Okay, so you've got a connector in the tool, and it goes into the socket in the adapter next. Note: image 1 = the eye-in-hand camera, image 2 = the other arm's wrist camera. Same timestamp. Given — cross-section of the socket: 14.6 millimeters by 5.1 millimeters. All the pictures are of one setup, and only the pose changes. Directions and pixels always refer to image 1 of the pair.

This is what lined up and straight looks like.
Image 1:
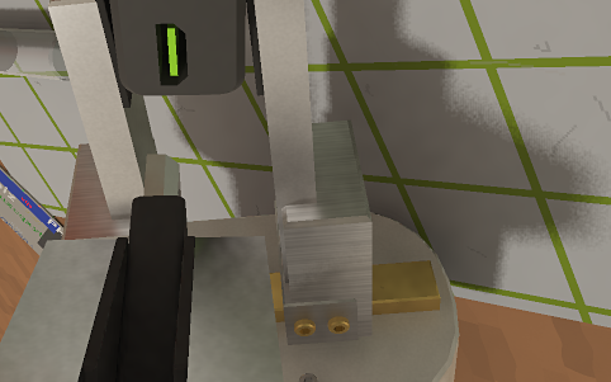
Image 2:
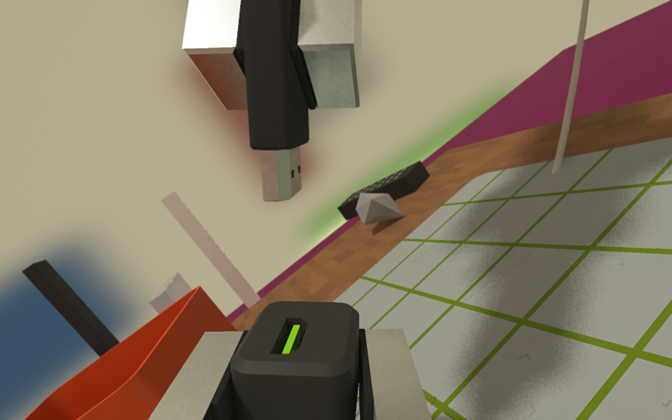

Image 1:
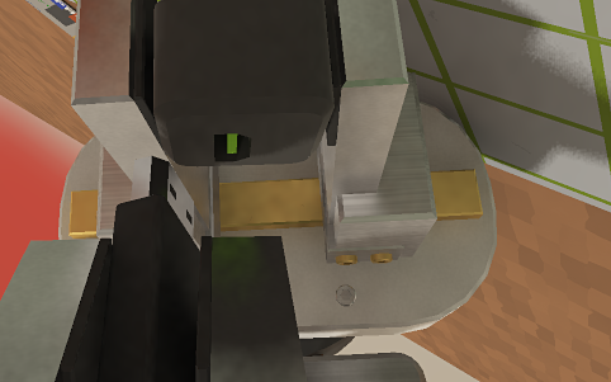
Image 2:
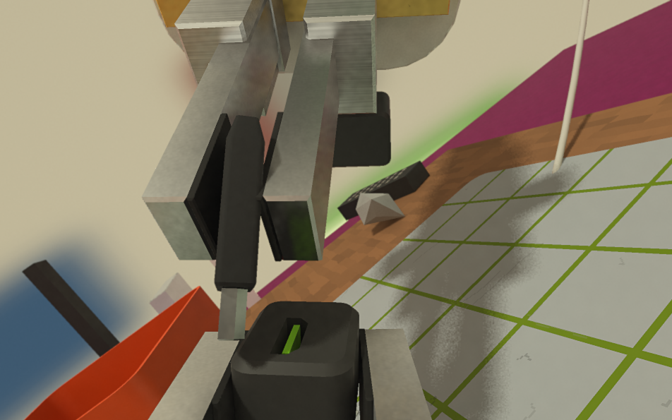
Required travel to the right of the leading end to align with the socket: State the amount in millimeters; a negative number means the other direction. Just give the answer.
9.4
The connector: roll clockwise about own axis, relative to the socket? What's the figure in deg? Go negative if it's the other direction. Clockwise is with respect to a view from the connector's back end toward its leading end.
-19
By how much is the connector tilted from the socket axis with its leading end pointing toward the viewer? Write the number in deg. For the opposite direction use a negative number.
-27
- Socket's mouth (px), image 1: (232, 148)
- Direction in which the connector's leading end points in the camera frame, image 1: [-0.01, -0.61, 0.79]
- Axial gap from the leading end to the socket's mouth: 3.1 mm

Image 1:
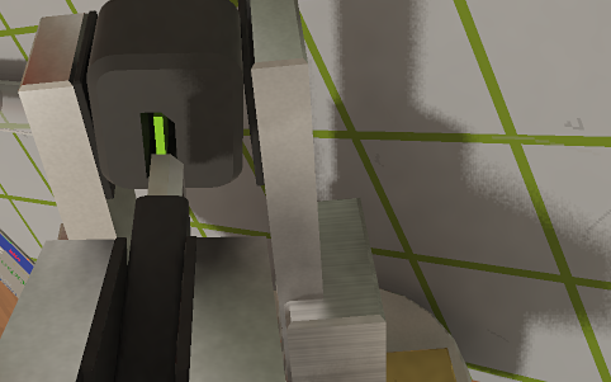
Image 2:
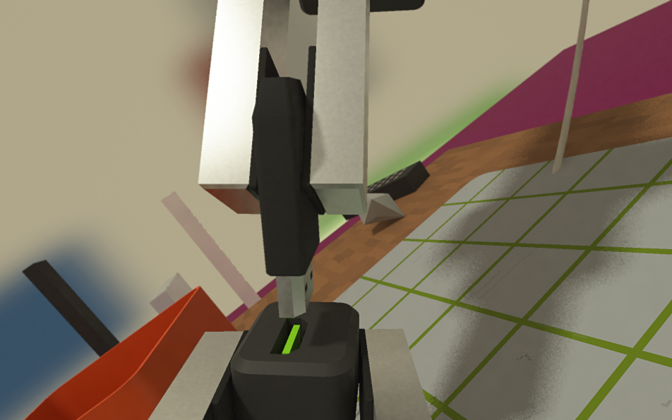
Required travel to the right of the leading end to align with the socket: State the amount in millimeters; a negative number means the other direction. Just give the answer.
-1.9
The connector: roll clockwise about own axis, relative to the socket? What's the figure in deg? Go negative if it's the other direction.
0
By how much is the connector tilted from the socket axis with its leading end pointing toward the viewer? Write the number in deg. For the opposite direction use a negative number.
2
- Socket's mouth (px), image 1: (159, 146)
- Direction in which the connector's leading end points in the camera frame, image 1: [0.01, -0.61, 0.79]
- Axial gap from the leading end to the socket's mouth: 7.4 mm

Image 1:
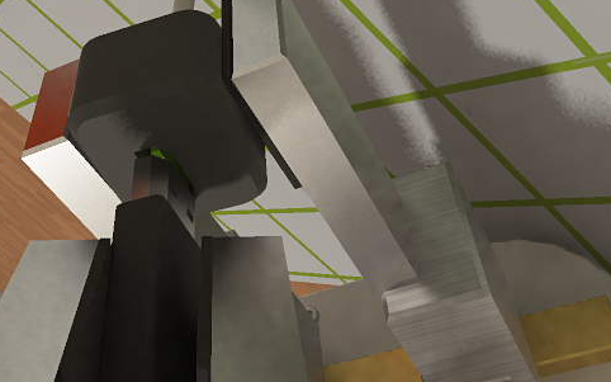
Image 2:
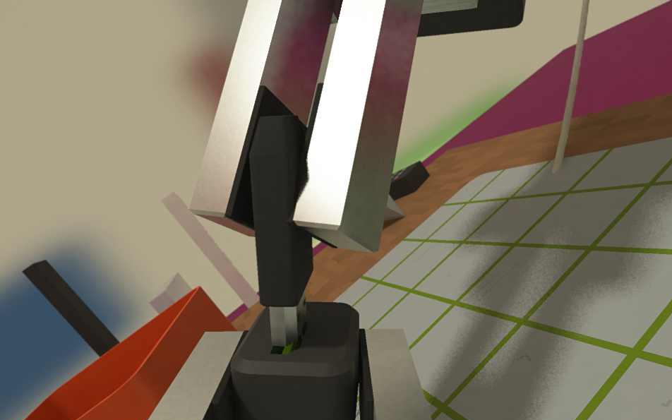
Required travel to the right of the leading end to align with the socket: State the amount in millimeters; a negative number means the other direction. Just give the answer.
0.1
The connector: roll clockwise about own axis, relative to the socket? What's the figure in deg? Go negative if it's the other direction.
0
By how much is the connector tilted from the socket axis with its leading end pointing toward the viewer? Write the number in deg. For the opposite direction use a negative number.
1
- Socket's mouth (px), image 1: (169, 178)
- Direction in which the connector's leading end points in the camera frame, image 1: [-0.01, -0.62, 0.78]
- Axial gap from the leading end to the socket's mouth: 1.1 mm

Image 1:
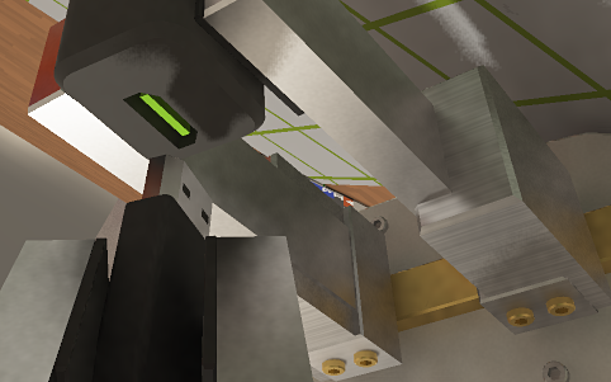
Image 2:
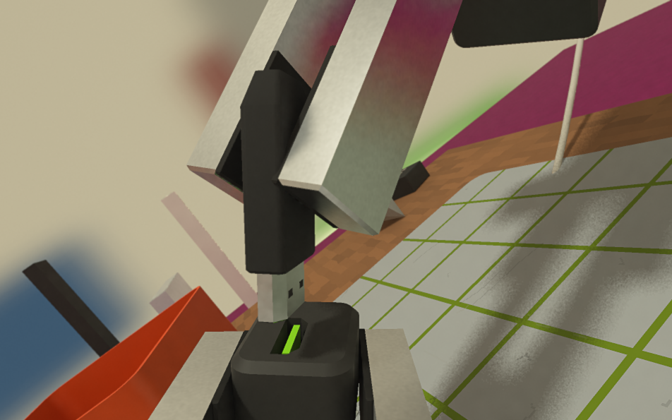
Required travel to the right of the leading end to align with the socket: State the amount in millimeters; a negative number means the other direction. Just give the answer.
-3.6
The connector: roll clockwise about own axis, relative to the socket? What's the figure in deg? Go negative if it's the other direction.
7
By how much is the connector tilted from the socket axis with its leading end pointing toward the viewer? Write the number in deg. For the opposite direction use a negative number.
-5
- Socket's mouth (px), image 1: (165, 119)
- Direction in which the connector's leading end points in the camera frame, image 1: [0.08, -0.63, 0.78]
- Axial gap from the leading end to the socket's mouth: 8.0 mm

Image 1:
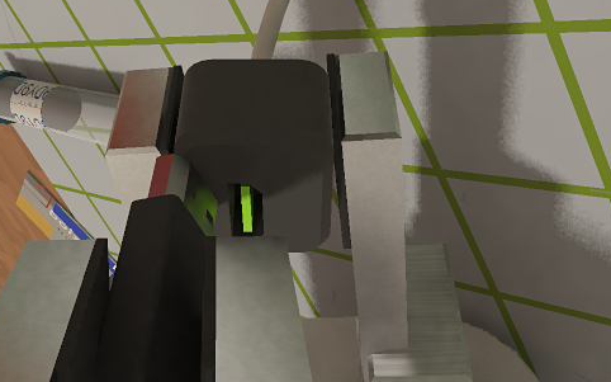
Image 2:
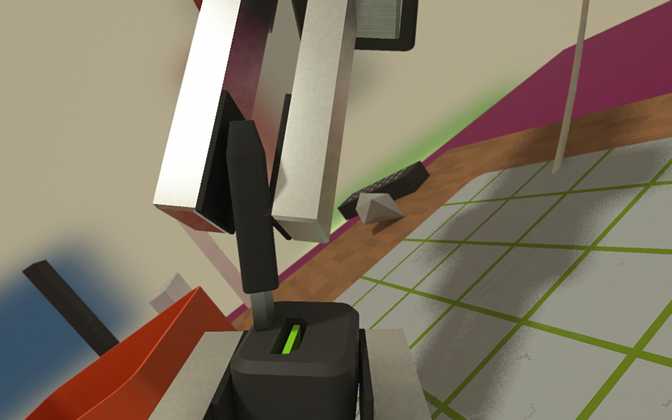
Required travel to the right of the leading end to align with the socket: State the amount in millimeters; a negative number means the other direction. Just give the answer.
8.7
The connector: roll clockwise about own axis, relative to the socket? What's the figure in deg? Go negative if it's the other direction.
-20
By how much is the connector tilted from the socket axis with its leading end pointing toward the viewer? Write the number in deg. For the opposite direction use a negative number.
1
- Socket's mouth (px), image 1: (246, 214)
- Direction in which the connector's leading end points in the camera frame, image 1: [0.11, -0.63, 0.77]
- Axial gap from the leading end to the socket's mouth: 0.3 mm
